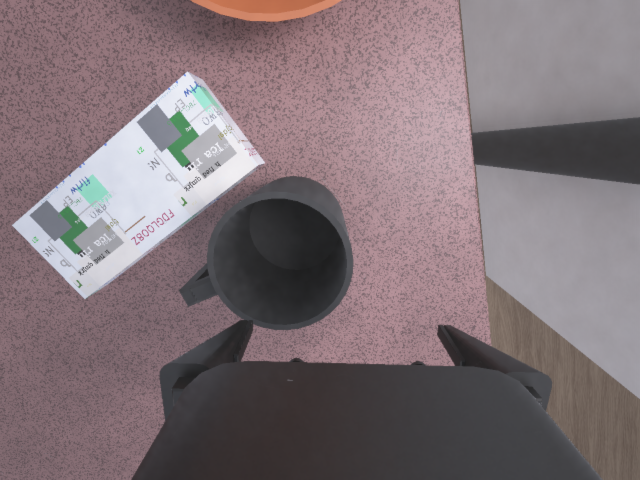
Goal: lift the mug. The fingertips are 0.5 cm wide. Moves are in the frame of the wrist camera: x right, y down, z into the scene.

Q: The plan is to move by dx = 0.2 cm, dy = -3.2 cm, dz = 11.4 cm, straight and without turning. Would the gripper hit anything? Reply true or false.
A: true

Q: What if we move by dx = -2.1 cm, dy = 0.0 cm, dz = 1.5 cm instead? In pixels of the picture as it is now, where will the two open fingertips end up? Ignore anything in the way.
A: [217, 316] and [383, 320]

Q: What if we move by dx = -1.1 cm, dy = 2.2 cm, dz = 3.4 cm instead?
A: [244, 349] and [394, 353]

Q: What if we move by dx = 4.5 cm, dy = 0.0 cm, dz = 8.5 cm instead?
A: [342, 293] and [459, 296]

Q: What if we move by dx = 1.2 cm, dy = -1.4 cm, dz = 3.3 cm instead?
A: [288, 284] and [438, 287]
